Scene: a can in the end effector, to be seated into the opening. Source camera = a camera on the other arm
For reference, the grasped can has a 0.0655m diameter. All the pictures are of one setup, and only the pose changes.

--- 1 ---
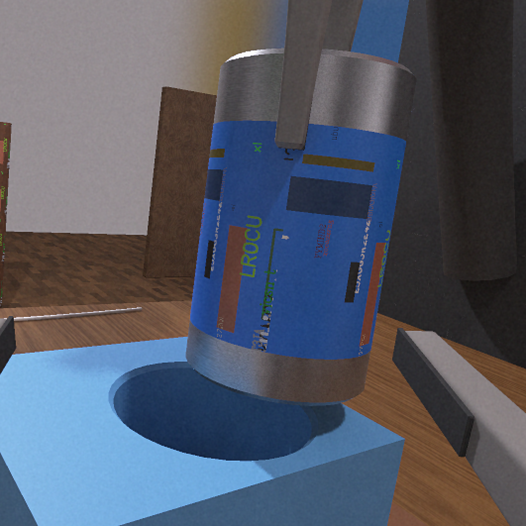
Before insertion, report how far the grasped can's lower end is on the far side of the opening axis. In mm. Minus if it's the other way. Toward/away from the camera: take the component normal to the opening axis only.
10
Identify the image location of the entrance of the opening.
(212, 402)

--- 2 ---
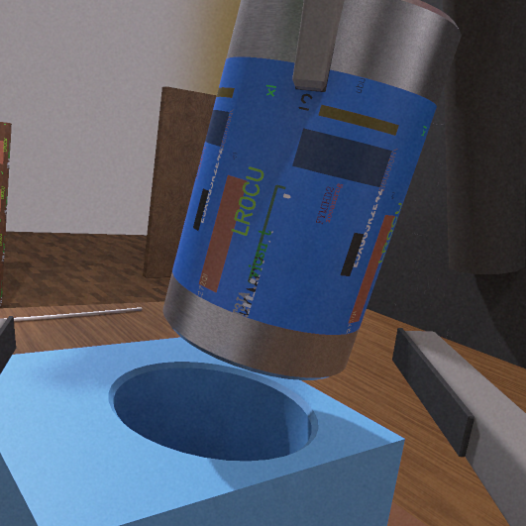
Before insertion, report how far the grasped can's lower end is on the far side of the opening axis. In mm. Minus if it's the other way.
-1
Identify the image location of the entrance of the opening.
(212, 402)

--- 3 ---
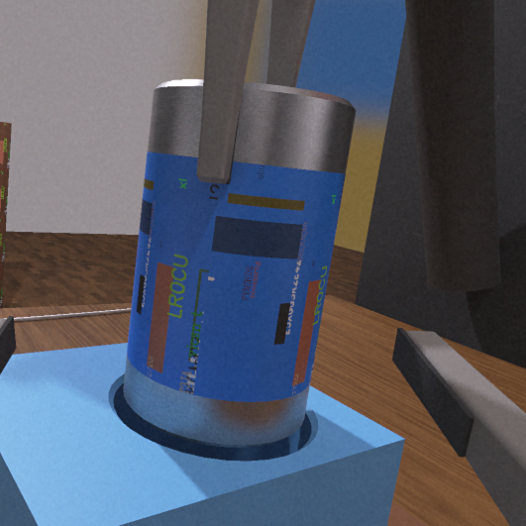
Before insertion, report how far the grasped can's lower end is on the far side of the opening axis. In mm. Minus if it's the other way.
0
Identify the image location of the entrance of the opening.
(212, 402)

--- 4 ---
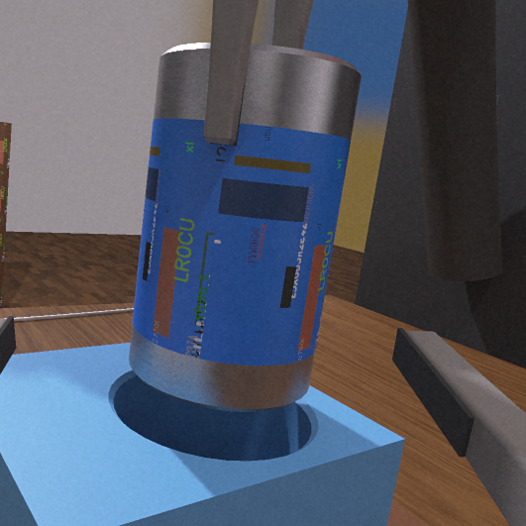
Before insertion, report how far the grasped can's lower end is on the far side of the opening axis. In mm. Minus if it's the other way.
3
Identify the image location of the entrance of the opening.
(212, 402)

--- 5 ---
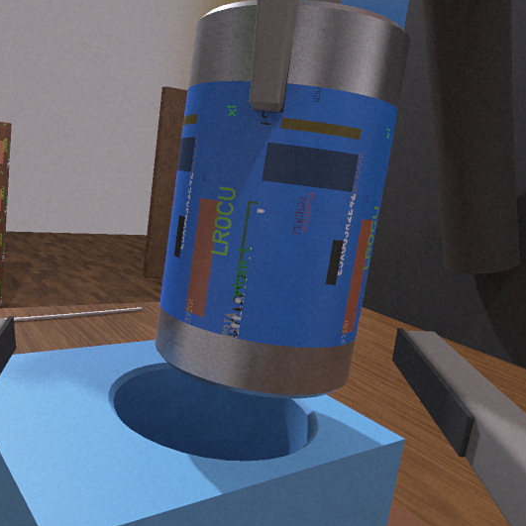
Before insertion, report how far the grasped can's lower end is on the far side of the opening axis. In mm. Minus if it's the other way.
-6
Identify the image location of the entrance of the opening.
(212, 402)

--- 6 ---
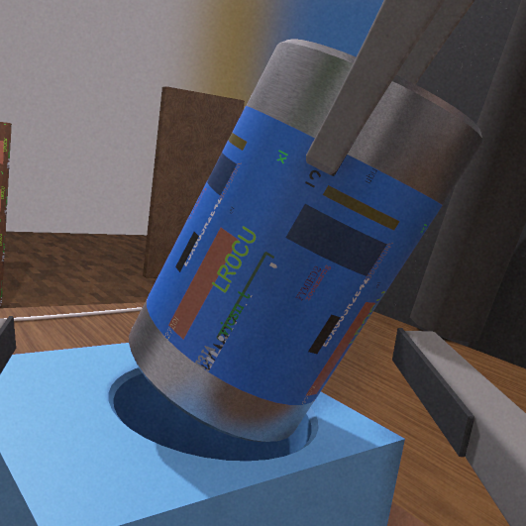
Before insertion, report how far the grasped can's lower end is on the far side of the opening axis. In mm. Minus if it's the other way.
-5
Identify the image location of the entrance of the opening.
(212, 402)

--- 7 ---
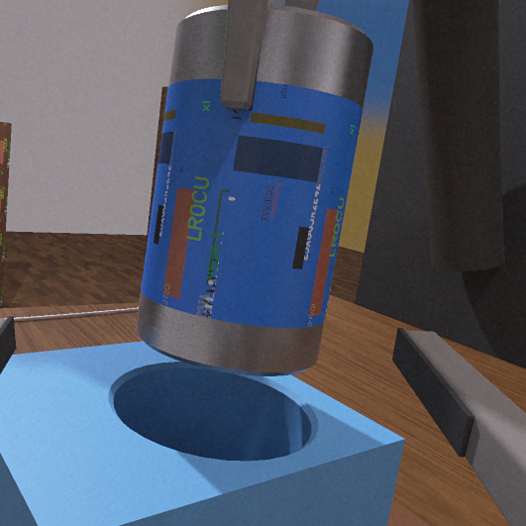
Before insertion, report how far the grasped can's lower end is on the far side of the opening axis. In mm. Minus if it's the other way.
3
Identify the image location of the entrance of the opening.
(212, 402)
